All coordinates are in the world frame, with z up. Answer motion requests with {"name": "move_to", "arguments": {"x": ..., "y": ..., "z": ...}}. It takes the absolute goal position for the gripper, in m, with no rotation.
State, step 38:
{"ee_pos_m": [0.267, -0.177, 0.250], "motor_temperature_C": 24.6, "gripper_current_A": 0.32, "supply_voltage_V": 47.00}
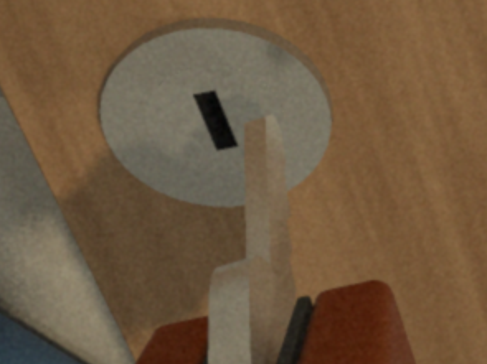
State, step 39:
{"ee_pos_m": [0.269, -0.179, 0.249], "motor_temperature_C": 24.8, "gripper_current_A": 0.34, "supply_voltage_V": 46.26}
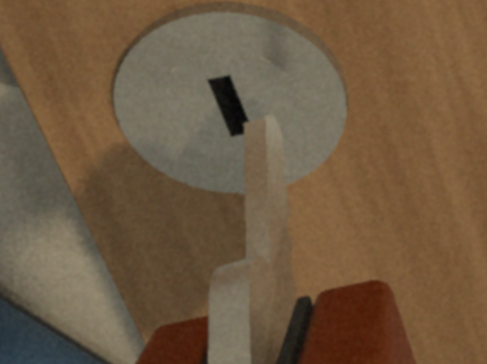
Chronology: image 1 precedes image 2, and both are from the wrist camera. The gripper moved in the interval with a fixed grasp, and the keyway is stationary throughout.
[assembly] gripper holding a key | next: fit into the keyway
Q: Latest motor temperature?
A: 24.8 C

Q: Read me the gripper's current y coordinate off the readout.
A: -0.179

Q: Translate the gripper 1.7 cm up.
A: {"name": "move_to", "arguments": {"x": 0.269, "y": -0.179, "z": 0.266}}
